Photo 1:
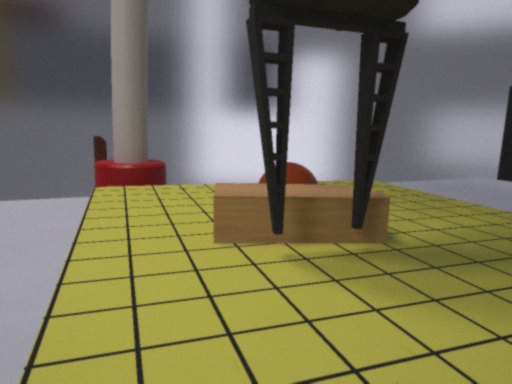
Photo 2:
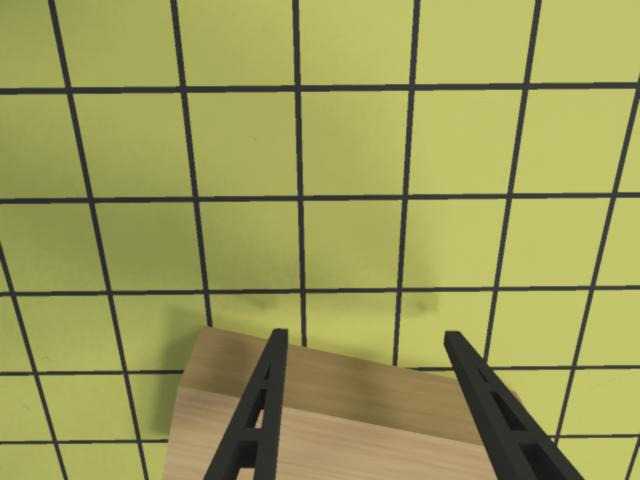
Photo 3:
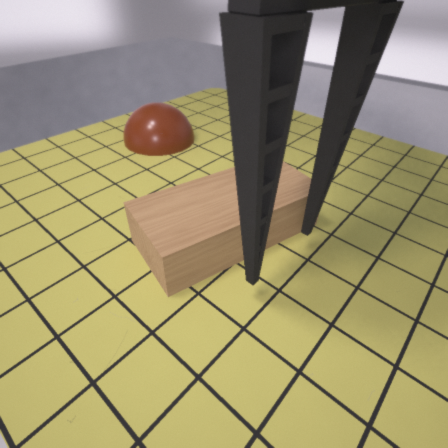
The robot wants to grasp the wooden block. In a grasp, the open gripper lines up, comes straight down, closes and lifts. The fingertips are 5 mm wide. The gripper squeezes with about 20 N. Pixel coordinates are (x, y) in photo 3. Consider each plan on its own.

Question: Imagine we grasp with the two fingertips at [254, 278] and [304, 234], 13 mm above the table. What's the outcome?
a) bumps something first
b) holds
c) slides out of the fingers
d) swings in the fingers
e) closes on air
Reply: e

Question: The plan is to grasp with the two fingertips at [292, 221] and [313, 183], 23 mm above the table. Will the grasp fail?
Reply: Yes.
